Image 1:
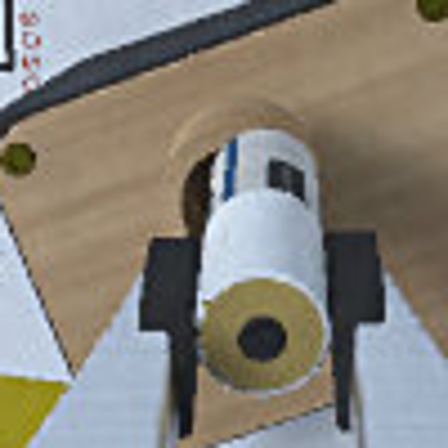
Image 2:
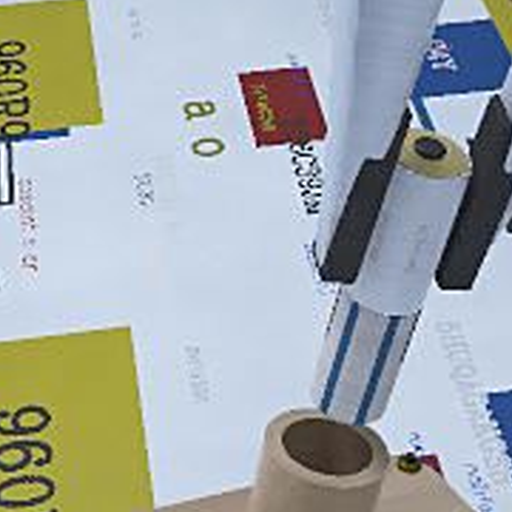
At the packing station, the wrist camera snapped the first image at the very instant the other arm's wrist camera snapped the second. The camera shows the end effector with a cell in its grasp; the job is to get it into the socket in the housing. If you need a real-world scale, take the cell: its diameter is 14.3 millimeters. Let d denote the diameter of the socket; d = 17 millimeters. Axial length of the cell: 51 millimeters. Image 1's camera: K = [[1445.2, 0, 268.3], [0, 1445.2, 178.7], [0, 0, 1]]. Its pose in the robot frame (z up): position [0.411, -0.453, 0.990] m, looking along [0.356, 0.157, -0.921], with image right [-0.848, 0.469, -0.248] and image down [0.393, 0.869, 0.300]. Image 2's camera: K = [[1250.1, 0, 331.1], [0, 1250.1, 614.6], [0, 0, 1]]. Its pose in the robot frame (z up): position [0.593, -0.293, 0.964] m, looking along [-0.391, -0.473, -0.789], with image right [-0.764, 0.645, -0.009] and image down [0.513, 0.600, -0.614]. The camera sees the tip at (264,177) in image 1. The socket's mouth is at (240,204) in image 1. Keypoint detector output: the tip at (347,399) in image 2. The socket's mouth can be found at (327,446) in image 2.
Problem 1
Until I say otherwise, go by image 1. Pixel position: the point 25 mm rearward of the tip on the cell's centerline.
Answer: (263,246)
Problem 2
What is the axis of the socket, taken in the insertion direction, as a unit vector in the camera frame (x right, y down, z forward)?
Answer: [0.00, -0.22, 0.98]
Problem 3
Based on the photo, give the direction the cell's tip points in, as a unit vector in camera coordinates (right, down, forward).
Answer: [0.00, -0.33, 0.94]
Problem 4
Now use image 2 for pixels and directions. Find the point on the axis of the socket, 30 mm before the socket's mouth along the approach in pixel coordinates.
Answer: (365,301)
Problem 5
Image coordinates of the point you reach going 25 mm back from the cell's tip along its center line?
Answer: (384,286)
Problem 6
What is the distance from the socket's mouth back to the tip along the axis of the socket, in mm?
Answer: 6.8
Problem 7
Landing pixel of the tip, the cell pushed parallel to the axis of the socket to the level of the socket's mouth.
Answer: (339,429)
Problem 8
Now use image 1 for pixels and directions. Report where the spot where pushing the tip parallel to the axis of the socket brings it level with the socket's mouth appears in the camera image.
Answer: (264,167)
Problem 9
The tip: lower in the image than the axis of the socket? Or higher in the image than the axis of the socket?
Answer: higher
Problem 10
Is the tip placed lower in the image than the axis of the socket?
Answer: no
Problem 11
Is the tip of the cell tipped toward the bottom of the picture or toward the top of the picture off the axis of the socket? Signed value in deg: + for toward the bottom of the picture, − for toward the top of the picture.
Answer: -6.5
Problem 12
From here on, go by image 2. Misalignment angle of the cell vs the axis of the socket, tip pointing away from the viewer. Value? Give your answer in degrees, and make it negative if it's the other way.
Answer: 6.1
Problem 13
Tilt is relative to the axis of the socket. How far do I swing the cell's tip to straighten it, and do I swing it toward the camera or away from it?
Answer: 6.1°, toward the camera
